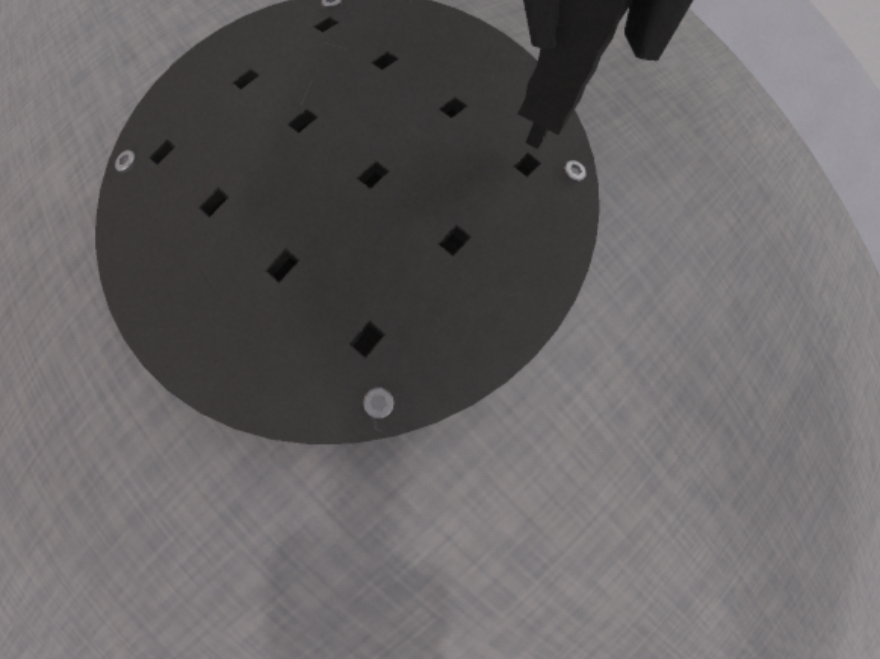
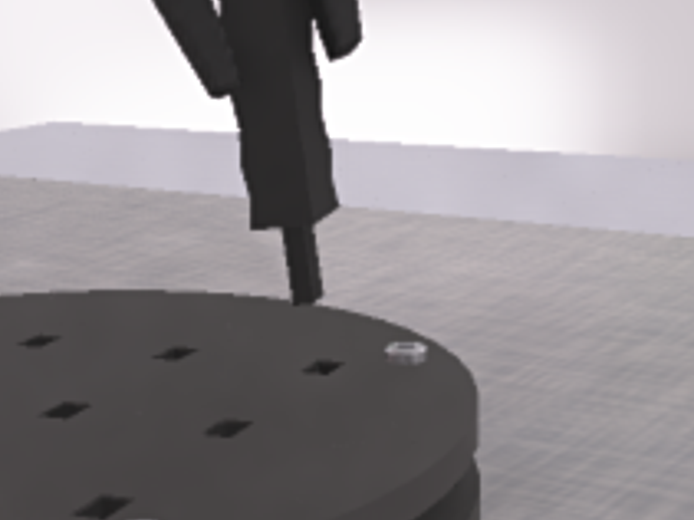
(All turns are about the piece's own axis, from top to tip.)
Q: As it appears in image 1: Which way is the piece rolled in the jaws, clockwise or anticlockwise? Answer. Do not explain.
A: Clockwise
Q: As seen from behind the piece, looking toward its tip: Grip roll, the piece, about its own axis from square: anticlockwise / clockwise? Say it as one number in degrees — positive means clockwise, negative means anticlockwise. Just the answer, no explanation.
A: 26.7
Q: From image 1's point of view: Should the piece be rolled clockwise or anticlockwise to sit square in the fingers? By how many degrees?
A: 26.7° anticlockwise
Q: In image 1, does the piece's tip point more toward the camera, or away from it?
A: Away
